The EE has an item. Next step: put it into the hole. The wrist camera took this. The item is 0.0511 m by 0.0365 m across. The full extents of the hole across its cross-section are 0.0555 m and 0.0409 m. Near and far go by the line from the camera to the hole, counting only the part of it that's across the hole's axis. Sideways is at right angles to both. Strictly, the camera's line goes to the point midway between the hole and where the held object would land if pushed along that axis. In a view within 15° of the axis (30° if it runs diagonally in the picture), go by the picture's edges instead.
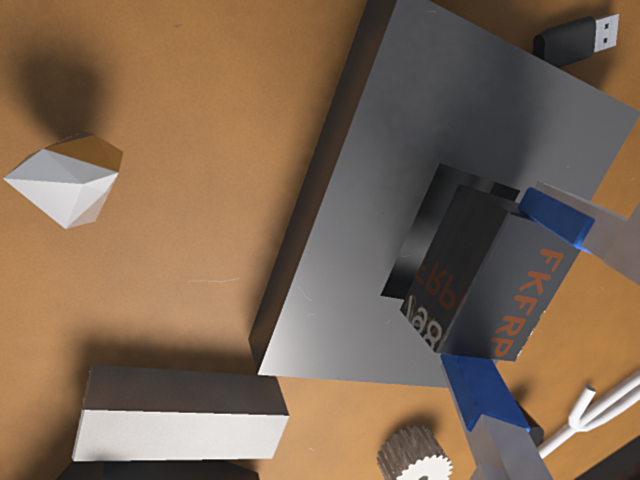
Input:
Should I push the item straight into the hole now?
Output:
Yes. It's lined up and straight, so slide it straight in.

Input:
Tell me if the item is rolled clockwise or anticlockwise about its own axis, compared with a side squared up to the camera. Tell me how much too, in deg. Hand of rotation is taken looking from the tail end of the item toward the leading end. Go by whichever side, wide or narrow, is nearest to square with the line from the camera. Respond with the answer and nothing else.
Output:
19 degrees anticlockwise

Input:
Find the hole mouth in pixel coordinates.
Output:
(450, 243)

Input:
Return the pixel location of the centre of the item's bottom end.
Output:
(465, 258)

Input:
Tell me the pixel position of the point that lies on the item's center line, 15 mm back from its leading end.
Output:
(490, 277)

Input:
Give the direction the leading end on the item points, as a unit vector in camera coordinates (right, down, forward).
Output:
[-0.31, -0.42, 0.85]

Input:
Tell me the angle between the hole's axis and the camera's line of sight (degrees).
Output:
43

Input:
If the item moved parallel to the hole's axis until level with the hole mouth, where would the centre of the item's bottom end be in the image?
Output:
(450, 246)
